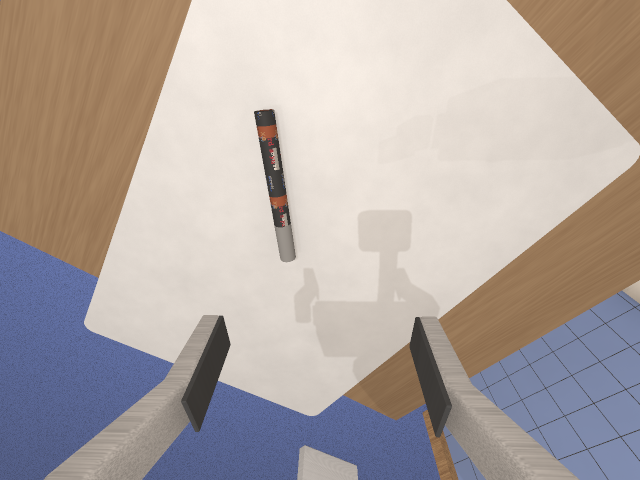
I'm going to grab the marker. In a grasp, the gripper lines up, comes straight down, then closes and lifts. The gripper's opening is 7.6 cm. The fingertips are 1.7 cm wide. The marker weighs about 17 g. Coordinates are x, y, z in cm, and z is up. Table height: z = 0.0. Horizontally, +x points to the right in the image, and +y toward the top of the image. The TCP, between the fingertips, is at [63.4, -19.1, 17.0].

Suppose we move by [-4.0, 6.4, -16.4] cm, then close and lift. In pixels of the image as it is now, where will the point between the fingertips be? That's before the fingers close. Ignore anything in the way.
[274, 112]

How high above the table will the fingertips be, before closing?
0.6 cm

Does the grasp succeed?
Yes.

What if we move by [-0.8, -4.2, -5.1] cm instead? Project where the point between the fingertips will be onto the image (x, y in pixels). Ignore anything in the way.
[309, 314]

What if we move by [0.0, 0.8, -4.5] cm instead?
[321, 253]

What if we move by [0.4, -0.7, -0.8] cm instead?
[327, 327]

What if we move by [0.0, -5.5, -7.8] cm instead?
[322, 300]

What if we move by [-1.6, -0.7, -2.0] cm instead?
[287, 307]

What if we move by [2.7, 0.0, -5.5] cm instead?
[368, 256]

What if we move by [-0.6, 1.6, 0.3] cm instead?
[302, 307]

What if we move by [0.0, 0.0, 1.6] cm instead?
[317, 366]
